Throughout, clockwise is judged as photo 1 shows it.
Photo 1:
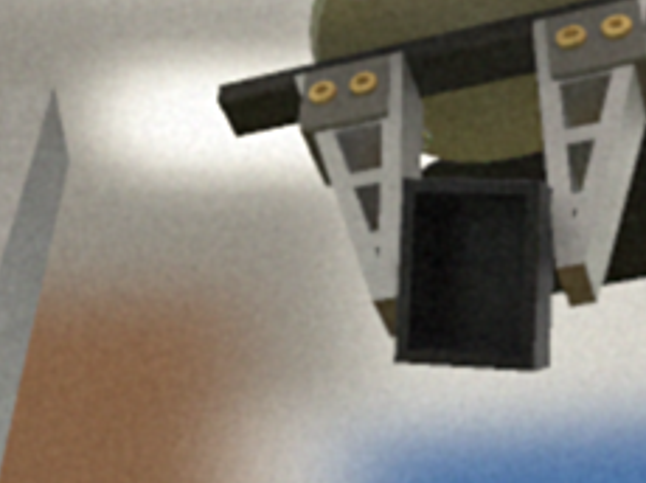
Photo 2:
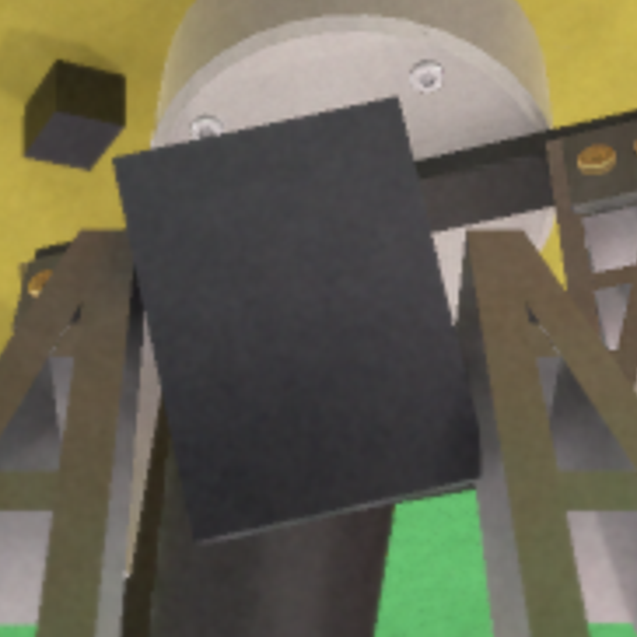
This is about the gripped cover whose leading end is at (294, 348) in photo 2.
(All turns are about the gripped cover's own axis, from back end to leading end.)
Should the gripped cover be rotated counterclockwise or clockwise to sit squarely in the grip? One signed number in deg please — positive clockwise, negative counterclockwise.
-13
